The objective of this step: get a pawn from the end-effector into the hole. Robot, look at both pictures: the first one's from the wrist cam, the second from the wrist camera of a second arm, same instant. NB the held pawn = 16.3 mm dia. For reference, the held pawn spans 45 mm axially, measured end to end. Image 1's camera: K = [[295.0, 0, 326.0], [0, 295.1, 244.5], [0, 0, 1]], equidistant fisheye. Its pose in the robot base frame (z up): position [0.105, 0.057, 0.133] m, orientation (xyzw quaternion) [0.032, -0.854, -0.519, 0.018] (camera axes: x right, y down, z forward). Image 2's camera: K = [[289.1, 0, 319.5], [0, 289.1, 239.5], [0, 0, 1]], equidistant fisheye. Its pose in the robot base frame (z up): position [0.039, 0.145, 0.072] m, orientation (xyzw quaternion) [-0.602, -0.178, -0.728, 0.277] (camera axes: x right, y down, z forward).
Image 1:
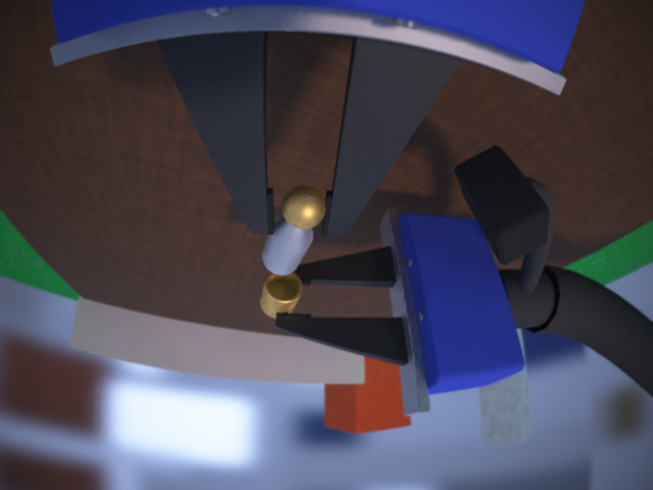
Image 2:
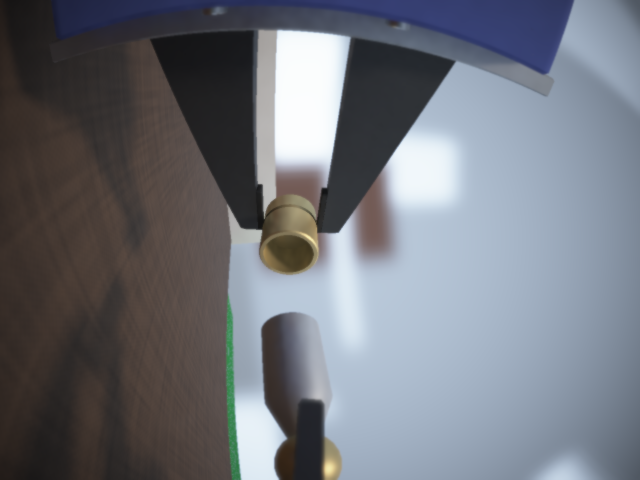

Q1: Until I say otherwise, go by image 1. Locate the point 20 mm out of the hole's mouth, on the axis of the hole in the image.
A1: (291, 264)
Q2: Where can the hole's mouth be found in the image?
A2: (283, 284)
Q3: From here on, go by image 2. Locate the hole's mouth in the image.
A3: (288, 254)
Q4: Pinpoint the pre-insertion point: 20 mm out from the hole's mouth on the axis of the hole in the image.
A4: (286, 302)
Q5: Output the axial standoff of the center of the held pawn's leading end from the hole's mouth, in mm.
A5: 25 mm
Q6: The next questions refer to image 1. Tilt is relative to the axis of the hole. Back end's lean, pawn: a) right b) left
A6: a
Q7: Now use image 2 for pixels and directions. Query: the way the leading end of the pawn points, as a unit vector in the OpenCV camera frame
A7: [-0.16, -0.60, 0.79]
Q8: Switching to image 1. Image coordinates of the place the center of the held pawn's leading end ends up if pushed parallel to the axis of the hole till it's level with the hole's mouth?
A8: (272, 285)
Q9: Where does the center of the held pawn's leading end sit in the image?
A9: (280, 258)
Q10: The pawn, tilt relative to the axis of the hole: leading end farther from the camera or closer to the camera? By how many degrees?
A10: farther, 5.1°
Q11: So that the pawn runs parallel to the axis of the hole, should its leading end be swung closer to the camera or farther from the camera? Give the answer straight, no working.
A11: closer
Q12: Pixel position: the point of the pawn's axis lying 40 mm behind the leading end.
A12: (305, 202)
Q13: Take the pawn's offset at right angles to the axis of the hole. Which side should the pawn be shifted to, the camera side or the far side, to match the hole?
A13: The far side, 2 mm.
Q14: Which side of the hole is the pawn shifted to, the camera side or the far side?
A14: The camera side, 2 mm.
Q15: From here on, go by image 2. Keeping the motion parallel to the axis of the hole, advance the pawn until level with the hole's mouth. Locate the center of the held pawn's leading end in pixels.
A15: (291, 267)
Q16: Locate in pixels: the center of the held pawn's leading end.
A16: (289, 328)
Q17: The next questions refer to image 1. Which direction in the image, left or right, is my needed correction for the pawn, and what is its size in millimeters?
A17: Right, 5 mm
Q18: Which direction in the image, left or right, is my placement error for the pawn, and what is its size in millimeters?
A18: Left, 5 mm
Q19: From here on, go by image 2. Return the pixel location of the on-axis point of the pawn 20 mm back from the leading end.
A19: (297, 393)
